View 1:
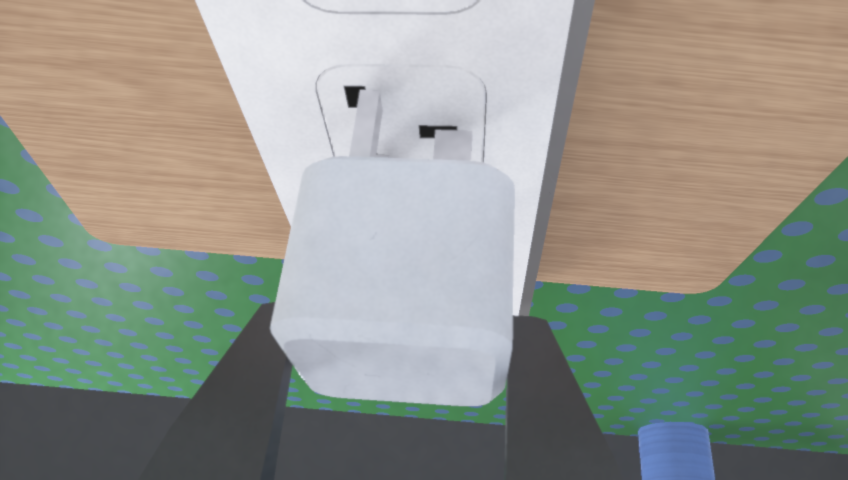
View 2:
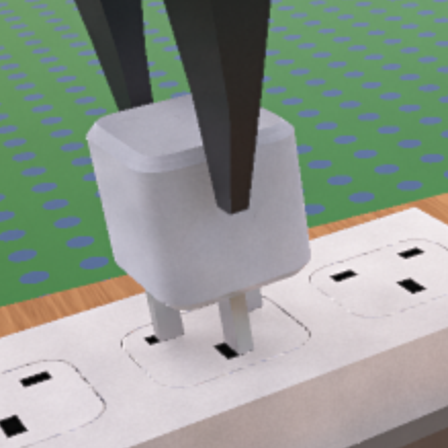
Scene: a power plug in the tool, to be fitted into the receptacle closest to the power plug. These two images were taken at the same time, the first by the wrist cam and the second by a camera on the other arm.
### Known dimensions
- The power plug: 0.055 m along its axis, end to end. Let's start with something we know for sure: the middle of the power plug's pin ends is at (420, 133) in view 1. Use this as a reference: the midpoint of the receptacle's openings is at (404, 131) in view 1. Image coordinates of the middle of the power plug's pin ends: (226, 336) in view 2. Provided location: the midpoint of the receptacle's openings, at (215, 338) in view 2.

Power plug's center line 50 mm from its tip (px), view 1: (397, 347)
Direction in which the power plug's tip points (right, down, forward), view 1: [0.08, -0.87, 0.49]
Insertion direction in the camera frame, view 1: [0.07, -0.86, 0.50]
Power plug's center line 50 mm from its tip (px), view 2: (191, 143)
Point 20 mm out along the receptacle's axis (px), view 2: (203, 266)
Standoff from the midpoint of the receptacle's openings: 2 mm
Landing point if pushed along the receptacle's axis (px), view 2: (227, 342)
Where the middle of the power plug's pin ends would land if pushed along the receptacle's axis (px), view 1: (420, 127)
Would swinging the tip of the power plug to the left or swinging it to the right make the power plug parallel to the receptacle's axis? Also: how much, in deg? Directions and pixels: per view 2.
Left, 1 deg
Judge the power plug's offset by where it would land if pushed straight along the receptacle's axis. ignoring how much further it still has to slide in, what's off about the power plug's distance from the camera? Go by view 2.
it's too close
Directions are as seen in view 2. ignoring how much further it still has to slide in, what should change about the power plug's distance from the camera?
make it farther
